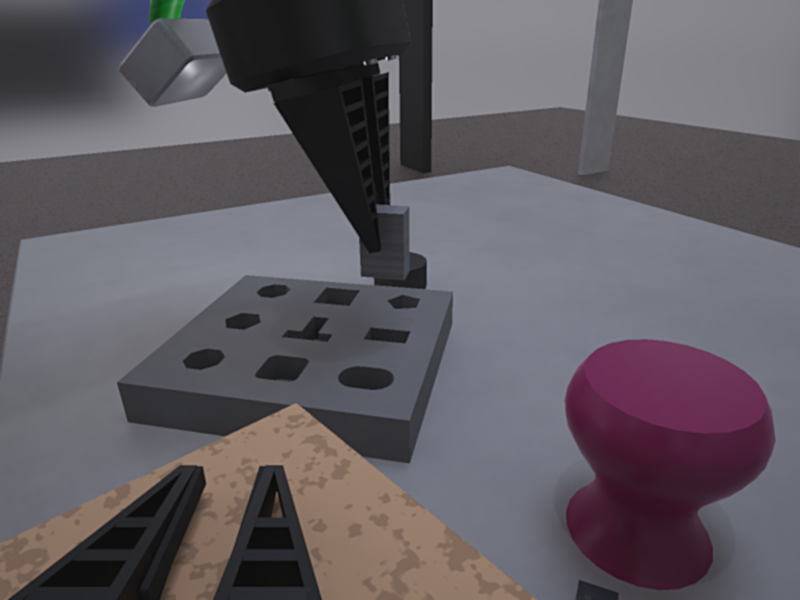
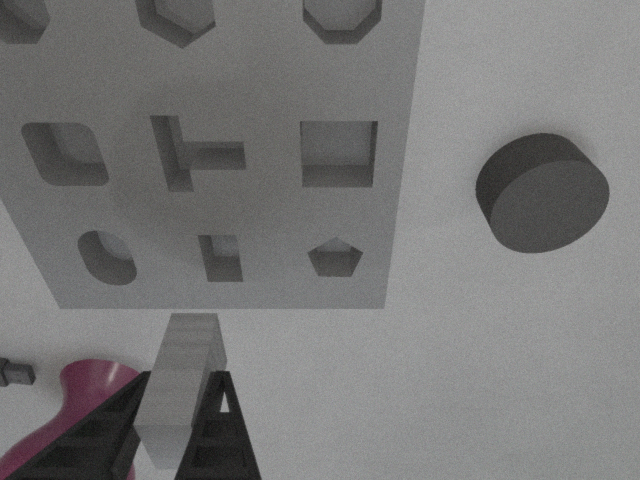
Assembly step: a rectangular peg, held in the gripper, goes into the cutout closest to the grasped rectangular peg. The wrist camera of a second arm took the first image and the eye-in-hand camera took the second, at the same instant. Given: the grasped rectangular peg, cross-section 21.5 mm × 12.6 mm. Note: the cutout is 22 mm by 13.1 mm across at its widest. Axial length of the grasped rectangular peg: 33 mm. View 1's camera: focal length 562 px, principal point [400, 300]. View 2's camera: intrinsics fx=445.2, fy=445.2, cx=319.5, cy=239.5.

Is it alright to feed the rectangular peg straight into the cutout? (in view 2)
Yes. It's lined up and straight, so guide it straight in.
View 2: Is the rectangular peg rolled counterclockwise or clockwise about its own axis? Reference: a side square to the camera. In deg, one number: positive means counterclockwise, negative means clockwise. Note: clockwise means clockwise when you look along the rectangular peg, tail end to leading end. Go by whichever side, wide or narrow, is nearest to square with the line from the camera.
19
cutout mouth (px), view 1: [387, 335]
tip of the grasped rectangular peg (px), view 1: [385, 273]
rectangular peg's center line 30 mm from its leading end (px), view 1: [383, 214]
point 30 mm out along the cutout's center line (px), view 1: [385, 282]
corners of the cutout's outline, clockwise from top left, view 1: [370, 327], [410, 331], [405, 343], [363, 339]
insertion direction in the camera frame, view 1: [0.02, 0.90, 0.43]
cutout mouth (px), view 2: [221, 259]
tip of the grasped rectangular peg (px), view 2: [200, 337]
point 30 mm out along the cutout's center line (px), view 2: [204, 325]
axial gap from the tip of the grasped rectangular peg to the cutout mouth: 35 mm
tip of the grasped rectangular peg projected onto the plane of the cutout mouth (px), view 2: [221, 259]
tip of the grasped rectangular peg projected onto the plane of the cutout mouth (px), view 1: [387, 335]
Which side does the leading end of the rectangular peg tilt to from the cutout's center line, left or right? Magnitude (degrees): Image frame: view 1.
0°
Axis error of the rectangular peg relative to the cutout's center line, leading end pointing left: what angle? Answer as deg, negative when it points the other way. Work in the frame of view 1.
0
